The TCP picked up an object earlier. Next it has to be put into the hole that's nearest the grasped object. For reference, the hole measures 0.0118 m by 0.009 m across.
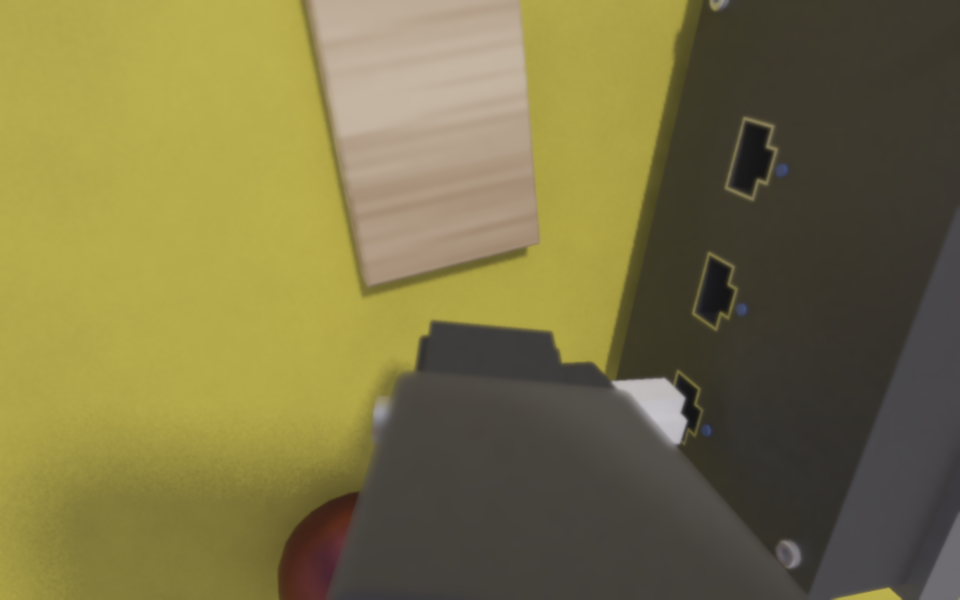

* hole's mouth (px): (681, 407)
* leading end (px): (667, 414)
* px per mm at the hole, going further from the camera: 3.1
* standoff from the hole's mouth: 0.0068 m
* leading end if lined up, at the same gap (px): (651, 409)
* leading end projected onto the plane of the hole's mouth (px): (697, 412)
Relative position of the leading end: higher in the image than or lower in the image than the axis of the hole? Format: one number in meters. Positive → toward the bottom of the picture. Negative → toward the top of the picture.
0.0011
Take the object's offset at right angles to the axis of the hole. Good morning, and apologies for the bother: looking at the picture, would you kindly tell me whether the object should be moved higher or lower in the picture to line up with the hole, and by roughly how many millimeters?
Higher, by 1.1 mm
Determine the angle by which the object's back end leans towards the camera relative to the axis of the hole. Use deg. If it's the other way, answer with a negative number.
0
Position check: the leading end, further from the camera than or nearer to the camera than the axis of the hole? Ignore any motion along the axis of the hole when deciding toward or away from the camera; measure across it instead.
nearer
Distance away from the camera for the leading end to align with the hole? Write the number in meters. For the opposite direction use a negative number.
0.0050
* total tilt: 0 deg
